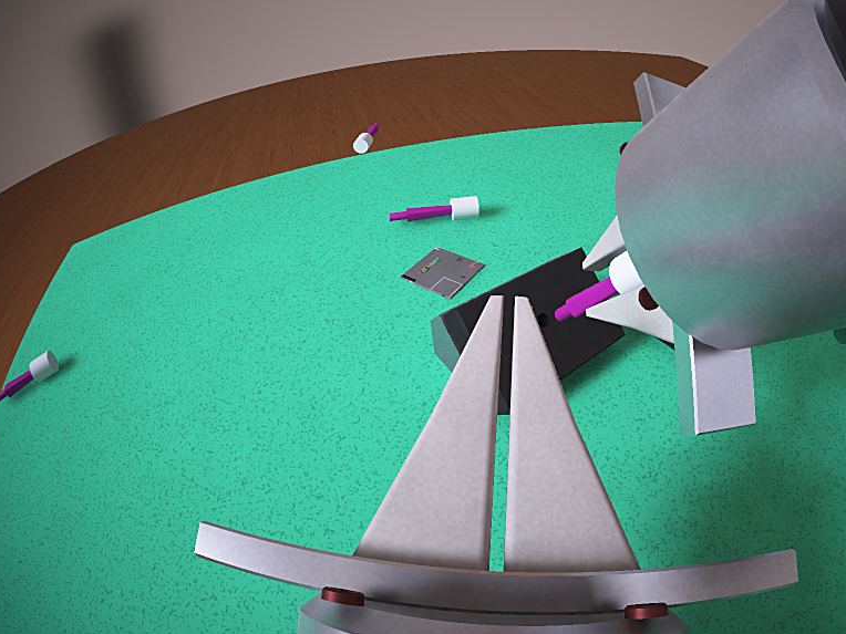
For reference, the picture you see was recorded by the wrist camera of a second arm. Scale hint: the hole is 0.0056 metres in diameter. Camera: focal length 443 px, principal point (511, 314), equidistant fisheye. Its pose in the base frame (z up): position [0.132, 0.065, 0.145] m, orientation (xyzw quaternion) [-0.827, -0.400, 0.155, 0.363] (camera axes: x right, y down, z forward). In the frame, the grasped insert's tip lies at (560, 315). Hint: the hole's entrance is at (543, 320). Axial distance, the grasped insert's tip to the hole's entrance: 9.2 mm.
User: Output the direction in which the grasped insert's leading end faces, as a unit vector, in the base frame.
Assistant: [-0.58, -0.05, -0.82]
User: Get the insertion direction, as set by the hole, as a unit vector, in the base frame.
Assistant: [-0.65, 0.00, -0.76]
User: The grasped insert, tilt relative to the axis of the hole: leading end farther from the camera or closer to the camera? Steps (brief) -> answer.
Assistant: Leading end at (560, 315)
30 mm back along its center line: (609, 287)
If it were straight, that would be at (610, 297)
The difference has a component of 2.7 px farther from the camera
At about 2.35 px/mm, that's 2.7 / 2.35 = 1.1 mm
Its tail end leans asin(1.1 / 30) = 2° that way, so its leading end points closer to the camera
Final answer: Closer
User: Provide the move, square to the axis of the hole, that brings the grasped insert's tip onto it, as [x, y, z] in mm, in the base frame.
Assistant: [-0.5, -1.8, 0.4]
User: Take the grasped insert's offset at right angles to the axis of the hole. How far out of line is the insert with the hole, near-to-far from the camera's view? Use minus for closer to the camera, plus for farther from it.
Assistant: +1.9 mm
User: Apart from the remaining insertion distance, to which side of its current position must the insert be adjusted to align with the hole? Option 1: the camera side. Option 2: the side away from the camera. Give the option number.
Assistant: 1
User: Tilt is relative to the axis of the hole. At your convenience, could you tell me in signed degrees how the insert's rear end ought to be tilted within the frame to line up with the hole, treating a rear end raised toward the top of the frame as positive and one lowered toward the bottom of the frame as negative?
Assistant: -6°
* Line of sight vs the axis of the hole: 32 degrees
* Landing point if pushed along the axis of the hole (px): (547, 319)
